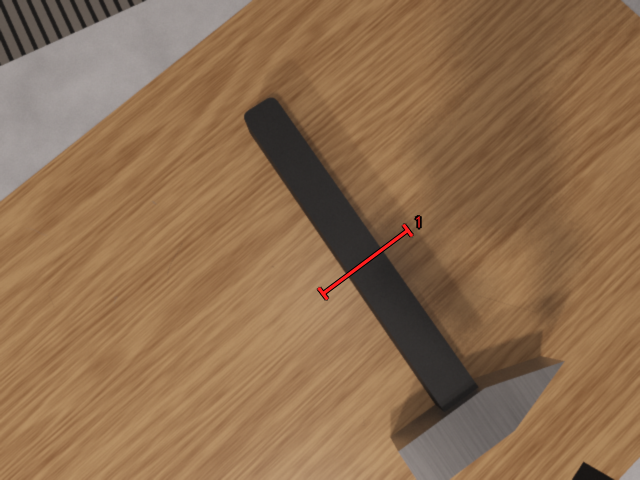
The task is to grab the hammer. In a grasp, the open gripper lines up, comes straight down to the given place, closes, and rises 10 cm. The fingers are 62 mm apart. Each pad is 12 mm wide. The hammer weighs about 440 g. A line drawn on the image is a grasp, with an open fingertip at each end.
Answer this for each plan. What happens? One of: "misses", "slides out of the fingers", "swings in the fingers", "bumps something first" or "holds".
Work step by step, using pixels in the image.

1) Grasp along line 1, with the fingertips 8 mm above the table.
Open fingertips: (323, 293) and (407, 230)
Way in: clear.
The fingers overlap it by 11 mm from their tips.
Width at the pads: 22 mm
Once gripped, the pads press on it head-on.
Weight: about 440 g
Center of mass: (452, 399), 89 mm horizontally from the middle of where it's gripped
That's more twist than the pads can resist.
Answer: swings in the fingers
